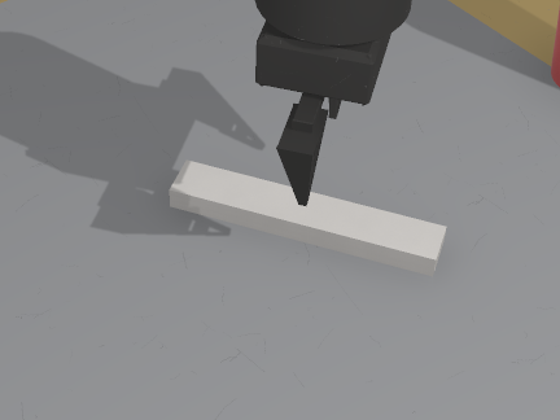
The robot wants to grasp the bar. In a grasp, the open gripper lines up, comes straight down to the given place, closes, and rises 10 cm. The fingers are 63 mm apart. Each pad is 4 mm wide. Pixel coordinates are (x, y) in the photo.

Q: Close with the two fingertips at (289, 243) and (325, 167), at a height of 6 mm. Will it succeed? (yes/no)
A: yes
